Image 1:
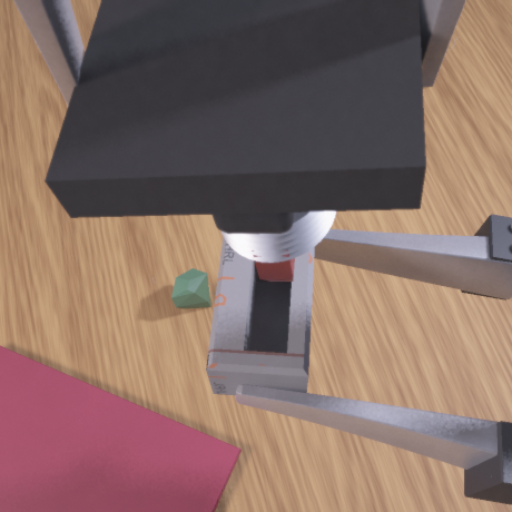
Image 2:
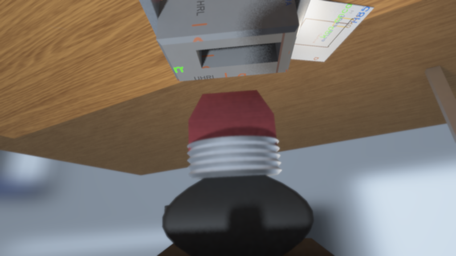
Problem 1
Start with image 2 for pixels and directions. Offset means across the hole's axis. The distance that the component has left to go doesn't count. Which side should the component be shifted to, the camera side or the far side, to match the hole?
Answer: The far side, 4.0 mm.
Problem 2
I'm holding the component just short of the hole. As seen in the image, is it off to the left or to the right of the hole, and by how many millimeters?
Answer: To the left, 4.3 mm
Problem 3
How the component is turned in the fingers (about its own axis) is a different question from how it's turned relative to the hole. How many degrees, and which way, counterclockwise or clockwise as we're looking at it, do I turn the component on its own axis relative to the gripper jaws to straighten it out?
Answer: 8 degrees counterclockwise
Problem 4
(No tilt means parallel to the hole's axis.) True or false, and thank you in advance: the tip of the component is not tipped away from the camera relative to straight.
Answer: True
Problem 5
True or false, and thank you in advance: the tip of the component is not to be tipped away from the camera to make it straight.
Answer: False
